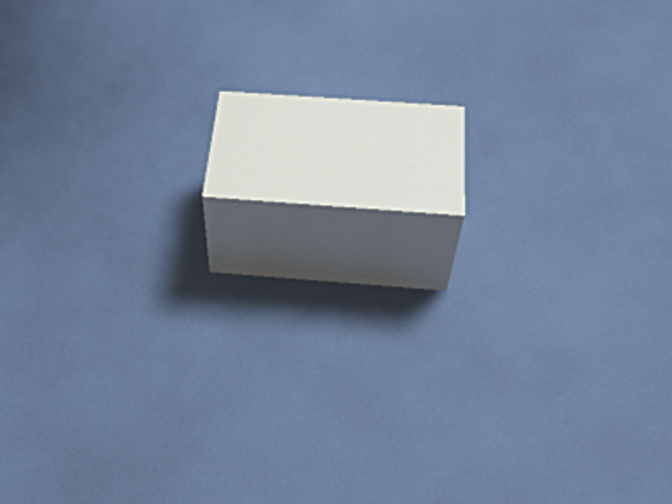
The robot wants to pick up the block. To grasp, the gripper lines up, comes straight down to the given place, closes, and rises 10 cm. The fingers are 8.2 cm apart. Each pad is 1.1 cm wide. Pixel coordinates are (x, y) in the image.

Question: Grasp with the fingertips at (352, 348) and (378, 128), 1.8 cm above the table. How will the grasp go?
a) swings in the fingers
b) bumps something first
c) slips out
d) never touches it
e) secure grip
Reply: e
